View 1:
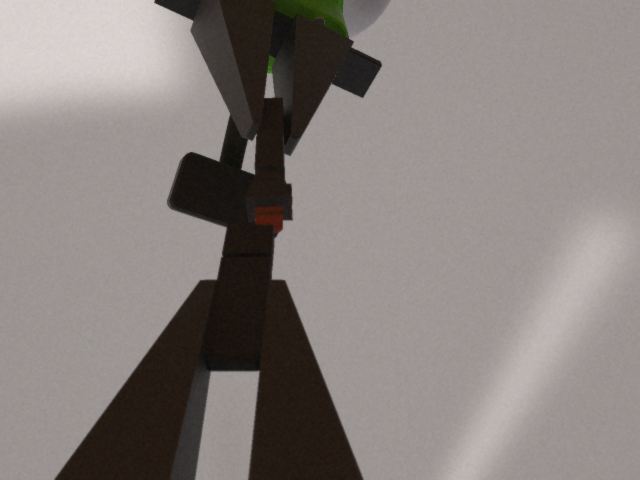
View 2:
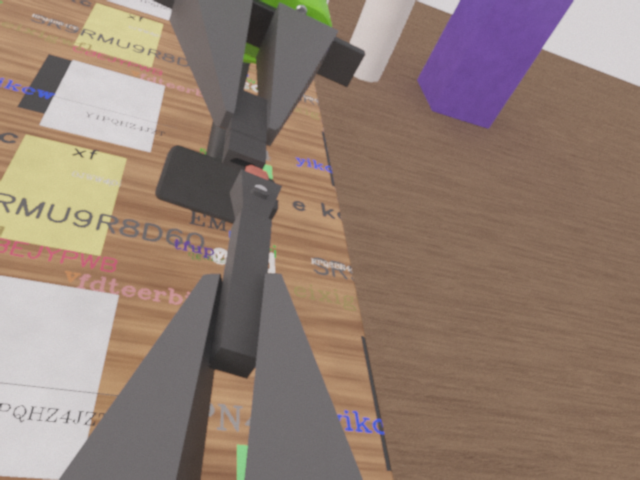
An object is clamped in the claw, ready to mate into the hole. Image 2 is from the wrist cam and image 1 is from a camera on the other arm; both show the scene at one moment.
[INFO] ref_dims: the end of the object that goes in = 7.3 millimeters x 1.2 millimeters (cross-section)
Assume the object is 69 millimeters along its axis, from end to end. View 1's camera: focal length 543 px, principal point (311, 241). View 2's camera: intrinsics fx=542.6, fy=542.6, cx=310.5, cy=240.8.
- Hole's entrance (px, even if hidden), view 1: (251, 233)
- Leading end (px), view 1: (268, 231)
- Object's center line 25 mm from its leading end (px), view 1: (270, 177)
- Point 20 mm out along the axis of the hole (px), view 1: (257, 188)
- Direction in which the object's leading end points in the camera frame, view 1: [0.05, 0.65, -0.76]
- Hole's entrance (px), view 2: (244, 163)
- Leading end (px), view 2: (258, 169)
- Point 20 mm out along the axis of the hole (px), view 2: (240, 205)
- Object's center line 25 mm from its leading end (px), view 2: (251, 223)
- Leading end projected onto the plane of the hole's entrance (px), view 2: (258, 168)
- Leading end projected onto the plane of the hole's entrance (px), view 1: (268, 234)
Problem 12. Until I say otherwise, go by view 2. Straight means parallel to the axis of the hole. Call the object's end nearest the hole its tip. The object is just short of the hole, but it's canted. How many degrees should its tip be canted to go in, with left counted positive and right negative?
+3°
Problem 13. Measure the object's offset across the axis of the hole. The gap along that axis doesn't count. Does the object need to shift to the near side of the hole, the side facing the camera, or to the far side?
near
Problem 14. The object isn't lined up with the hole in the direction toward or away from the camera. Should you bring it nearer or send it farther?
Nearer
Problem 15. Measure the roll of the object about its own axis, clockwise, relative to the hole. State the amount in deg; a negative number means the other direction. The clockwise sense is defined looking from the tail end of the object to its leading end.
1
